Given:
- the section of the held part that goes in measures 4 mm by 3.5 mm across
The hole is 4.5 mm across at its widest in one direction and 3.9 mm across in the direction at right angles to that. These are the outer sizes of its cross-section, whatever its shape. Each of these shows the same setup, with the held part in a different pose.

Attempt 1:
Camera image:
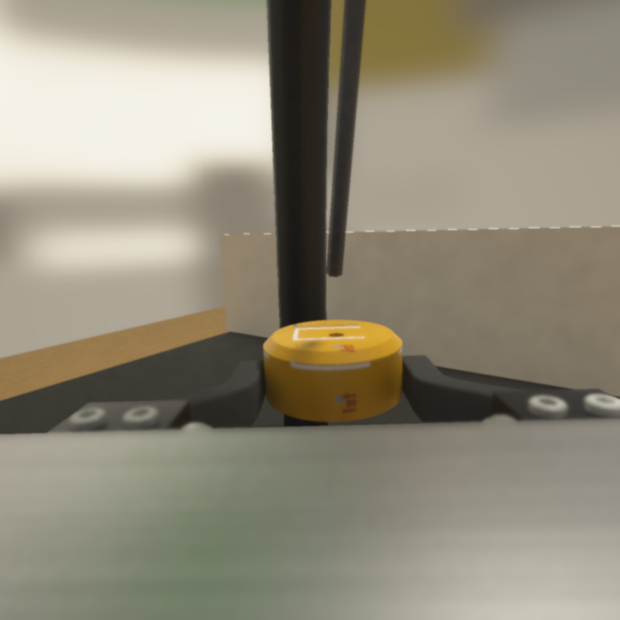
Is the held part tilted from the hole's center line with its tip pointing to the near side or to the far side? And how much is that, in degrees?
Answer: far side, 16.5°

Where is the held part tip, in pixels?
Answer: (334,274)

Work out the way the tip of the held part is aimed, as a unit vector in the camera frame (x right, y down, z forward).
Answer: [-0.04, 0.88, 0.47]

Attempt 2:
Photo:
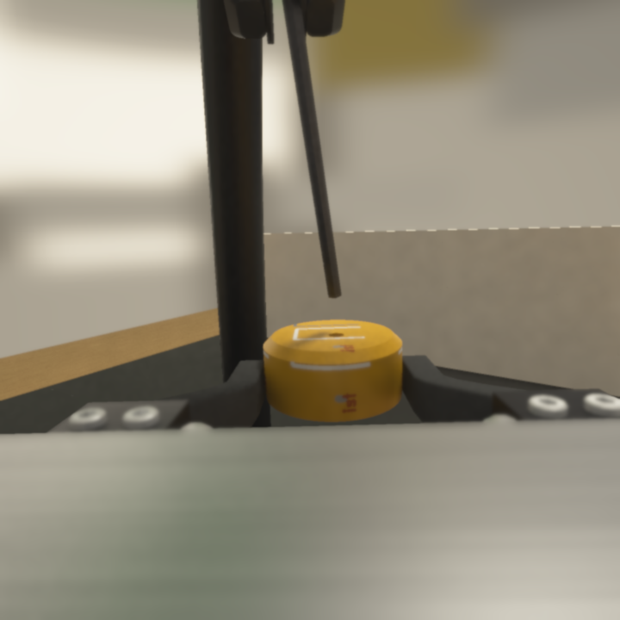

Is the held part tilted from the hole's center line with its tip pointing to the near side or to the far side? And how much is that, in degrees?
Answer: far side, 14.8°

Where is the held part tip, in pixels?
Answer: (334,295)

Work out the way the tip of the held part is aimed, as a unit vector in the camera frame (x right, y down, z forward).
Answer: [0.16, 0.89, 0.43]

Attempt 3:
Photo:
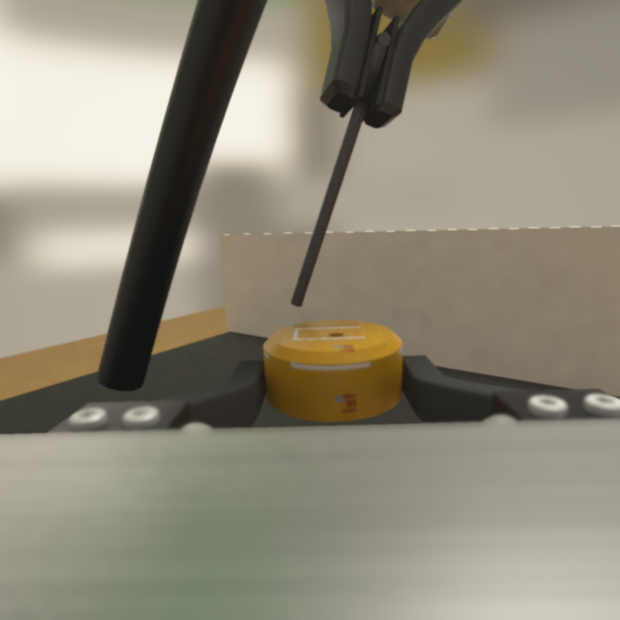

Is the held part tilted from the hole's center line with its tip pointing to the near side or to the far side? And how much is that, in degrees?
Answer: far side, 1.0°

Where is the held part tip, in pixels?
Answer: (295,305)

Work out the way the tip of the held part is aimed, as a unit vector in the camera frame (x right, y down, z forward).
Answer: [-0.31, 0.93, 0.20]
